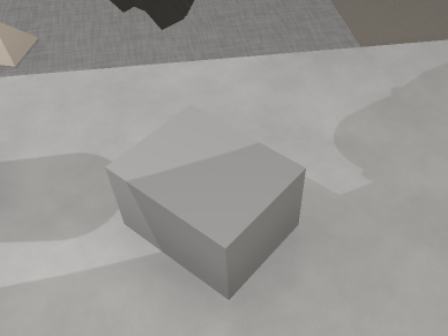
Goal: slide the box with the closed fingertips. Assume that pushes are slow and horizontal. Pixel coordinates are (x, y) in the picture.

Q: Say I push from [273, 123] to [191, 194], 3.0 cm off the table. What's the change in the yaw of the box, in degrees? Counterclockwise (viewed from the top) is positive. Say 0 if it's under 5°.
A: 57
